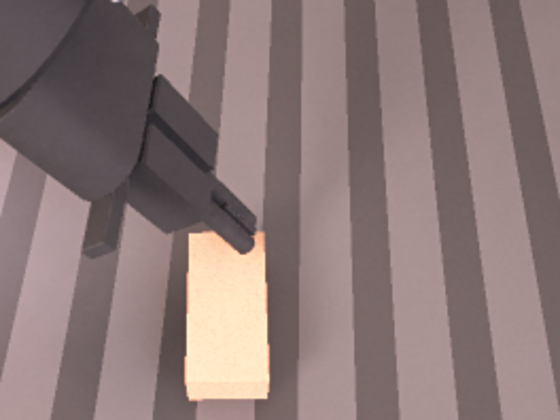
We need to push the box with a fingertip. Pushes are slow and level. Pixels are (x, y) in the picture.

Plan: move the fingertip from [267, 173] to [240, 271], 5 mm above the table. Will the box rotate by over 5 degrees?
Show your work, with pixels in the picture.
In the picture, it goes mostly down.
The center of mass is at [227, 313]. Projected to the push's height, it's at [227, 319].
The push's line passes through the center of mass.
Pushing down, through the center of mass, slides it with almost no turn.
Answer: No
